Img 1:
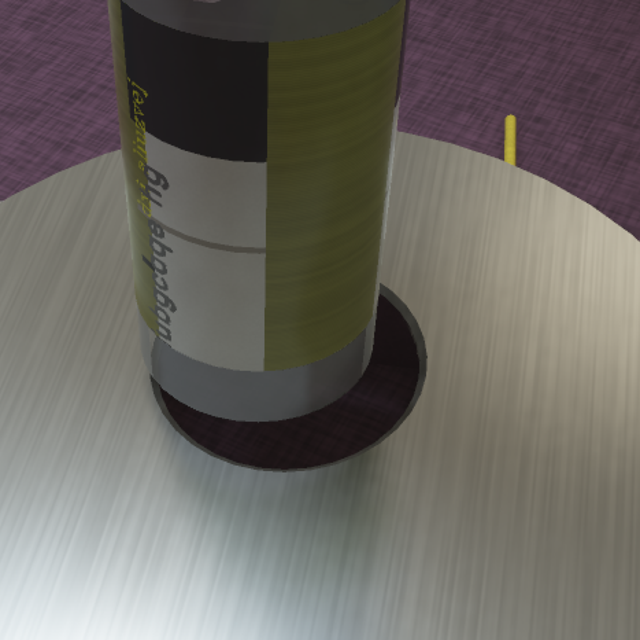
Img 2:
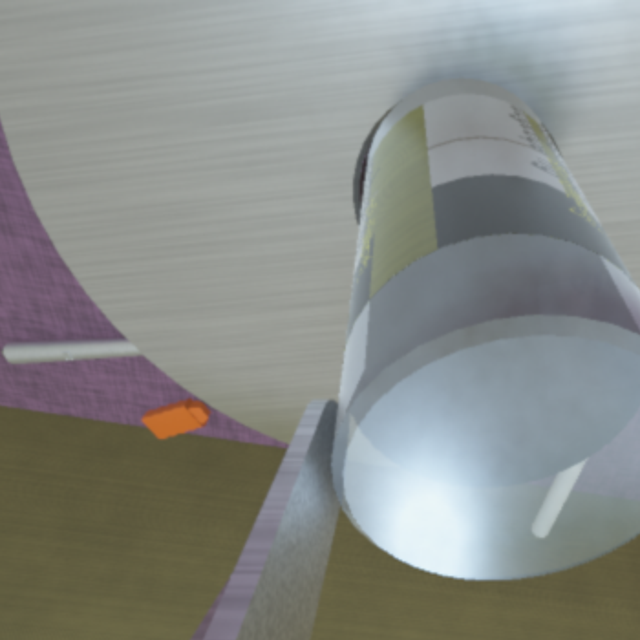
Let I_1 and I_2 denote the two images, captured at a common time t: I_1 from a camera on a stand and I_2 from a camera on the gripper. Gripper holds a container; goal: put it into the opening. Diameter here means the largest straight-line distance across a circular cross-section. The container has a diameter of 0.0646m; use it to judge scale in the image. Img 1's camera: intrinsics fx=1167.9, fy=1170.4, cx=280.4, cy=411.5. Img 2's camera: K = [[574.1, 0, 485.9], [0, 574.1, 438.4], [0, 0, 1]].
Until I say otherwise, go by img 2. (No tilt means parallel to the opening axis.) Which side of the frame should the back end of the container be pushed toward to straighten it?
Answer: Left
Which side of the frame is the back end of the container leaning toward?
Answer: Right
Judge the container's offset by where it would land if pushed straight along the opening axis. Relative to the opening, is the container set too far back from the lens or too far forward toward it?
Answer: Too far forward toward the lens, 9 mm.
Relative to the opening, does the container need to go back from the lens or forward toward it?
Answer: Back from the lens, 9 mm.
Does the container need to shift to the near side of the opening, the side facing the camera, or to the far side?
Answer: far
